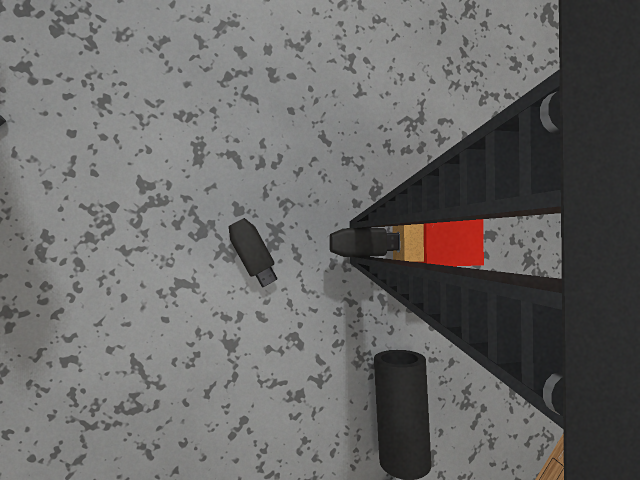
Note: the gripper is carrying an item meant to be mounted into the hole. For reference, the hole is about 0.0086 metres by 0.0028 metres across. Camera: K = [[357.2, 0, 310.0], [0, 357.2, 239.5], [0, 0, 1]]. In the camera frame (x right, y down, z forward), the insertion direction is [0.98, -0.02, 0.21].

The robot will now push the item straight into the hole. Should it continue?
Yes. It's lined up and straight, so guide it straight in.
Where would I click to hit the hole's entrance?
[398, 242]
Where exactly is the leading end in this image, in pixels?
[397, 241]
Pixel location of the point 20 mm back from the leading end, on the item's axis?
[357, 242]
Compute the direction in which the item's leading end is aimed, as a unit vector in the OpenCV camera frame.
[0.98, -0.02, 0.21]
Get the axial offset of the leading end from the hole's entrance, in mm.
0.2 mm
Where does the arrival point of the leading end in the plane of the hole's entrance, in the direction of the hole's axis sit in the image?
[398, 241]
